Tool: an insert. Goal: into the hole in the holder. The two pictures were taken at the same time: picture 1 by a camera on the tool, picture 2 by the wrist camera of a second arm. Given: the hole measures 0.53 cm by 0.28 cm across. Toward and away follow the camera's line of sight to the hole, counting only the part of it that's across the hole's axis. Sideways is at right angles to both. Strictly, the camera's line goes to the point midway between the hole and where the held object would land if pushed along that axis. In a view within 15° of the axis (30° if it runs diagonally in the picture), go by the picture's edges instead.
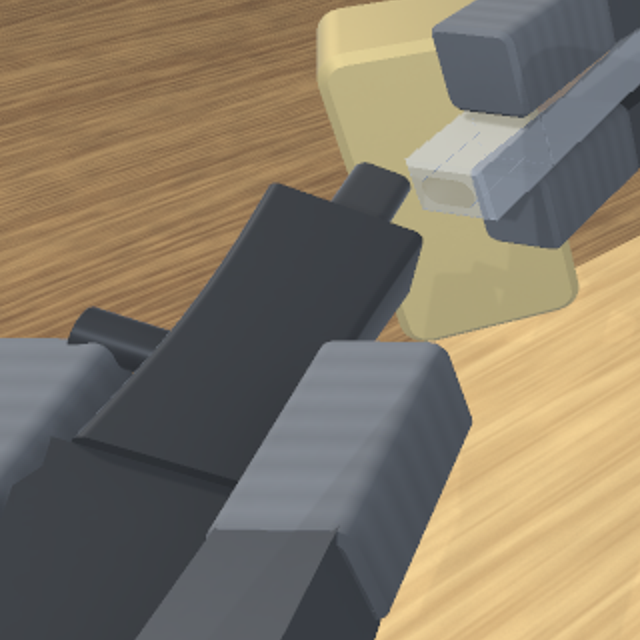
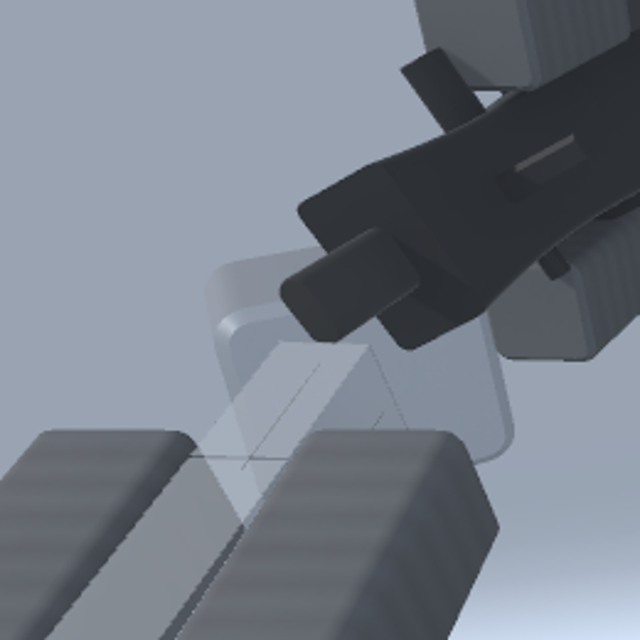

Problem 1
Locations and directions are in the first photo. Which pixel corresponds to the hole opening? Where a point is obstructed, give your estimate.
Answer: (448, 192)

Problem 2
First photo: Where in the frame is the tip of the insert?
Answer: (383, 177)

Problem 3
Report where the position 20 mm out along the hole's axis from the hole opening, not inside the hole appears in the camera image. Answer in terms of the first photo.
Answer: (289, 333)

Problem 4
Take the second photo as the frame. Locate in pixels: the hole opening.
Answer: (352, 388)

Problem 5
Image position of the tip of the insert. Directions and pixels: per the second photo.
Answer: (308, 312)

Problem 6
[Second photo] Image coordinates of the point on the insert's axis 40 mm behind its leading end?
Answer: (603, 123)

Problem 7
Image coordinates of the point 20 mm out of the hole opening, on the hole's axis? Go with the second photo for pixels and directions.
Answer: (486, 197)

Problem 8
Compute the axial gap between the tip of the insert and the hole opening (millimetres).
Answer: 3.9 mm

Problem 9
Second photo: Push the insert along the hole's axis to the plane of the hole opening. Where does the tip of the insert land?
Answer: (276, 354)

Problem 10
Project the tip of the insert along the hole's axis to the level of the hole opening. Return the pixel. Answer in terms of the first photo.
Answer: (412, 154)

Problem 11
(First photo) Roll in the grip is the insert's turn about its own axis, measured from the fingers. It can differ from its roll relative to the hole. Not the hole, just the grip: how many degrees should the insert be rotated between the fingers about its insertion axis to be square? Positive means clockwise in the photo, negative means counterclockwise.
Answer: -26°

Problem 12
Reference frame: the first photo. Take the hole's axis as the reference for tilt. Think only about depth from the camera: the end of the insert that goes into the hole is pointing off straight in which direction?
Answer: Away from the camera

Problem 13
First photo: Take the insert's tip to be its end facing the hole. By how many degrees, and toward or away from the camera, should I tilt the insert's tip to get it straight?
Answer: 10 degrees, toward the camera.

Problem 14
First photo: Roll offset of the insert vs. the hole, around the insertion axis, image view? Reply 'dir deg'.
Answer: cw 29

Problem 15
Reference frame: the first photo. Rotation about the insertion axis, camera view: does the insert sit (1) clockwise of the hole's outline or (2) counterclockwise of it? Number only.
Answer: 1

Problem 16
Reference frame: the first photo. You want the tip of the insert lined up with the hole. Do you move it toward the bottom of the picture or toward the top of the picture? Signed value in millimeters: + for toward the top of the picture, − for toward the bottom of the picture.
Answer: -4.4

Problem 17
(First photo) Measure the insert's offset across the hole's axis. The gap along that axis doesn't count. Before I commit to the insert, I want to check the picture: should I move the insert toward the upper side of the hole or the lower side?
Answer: Move it toward the lower side in the picture.

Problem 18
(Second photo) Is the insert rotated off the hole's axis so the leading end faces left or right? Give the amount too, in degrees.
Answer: Left, 13°

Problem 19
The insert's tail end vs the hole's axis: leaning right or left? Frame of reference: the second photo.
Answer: Right
